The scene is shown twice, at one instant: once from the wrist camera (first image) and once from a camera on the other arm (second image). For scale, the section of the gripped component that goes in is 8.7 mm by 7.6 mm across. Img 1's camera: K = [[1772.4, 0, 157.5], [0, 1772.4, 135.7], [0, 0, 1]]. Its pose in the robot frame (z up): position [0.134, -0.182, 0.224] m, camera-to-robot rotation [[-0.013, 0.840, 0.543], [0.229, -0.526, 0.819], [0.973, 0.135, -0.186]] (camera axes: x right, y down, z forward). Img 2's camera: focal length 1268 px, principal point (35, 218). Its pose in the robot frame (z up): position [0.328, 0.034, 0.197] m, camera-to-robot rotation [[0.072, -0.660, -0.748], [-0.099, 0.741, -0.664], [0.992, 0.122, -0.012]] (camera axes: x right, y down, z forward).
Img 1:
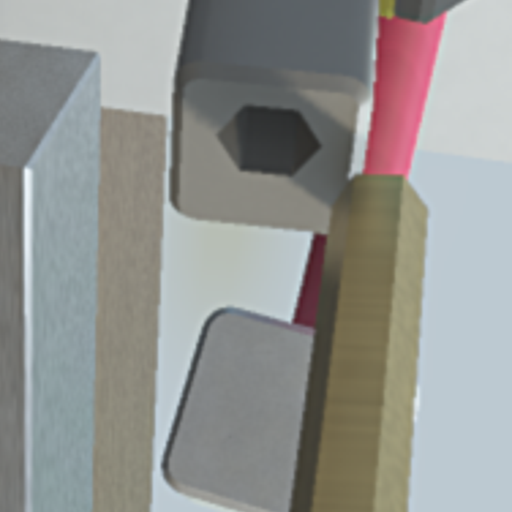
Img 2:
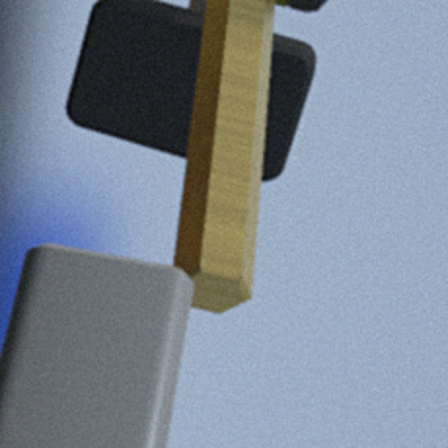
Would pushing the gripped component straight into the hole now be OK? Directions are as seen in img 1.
No. Swing the gripped component's back end 2° to the right and 8° further from the camera, pivoting on its tip. Twist it 8° clockwise, as seen from its back end. Shift the gripped component 10.4 mm to the left and 6.0 mm nearer to the camera. Then guide it straight in.
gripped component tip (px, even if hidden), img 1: (380, 203)
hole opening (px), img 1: (268, 141)
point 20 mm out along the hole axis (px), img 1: (248, 311)
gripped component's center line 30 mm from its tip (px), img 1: (355, 443)
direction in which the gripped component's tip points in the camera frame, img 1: [0.16, -0.58, 0.80]
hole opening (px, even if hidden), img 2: (107, 305)
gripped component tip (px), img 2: (210, 293)
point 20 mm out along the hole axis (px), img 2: (138, 155)
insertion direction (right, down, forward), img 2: [-0.21, 0.84, -0.50]
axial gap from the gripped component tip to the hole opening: 0.6 mm
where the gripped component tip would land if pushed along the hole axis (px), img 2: (209, 298)
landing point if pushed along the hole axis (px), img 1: (380, 198)
